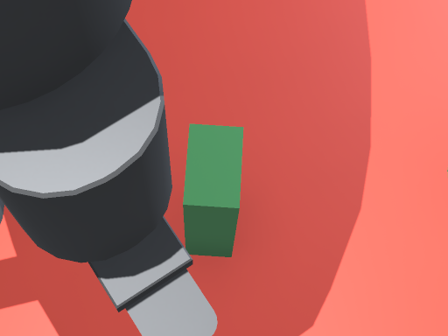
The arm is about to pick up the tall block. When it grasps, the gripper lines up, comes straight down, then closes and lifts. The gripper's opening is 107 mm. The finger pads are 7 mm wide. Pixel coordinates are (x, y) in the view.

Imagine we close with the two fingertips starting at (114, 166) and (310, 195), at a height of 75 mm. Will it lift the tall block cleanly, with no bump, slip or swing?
Yes
